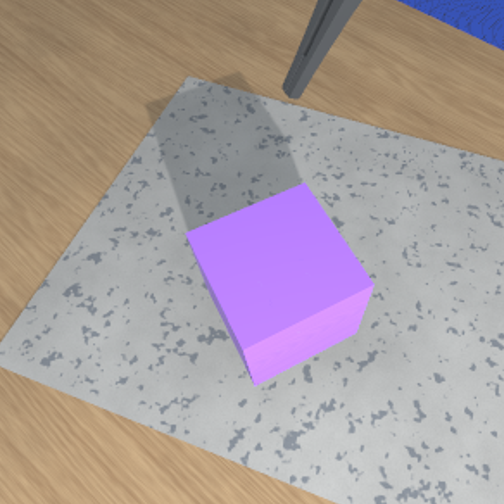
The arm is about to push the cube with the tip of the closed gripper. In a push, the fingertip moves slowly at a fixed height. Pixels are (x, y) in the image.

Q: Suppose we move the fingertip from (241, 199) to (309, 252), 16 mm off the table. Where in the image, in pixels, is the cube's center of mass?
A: (279, 288)

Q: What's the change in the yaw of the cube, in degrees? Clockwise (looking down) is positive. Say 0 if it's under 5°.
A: 19
